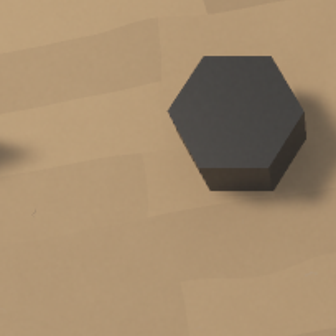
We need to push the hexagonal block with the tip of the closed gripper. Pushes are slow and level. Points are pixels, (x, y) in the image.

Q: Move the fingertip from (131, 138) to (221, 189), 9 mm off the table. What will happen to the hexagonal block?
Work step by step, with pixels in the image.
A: In the image, it goes mostly right.
The center of mass is at (239, 125).
The push's line passes below the center of mass.
Pushing right, below the center of mass, turns it counterclockwise.
Answer: It slides, and turns counterclockwise by about 25° (seen from above).
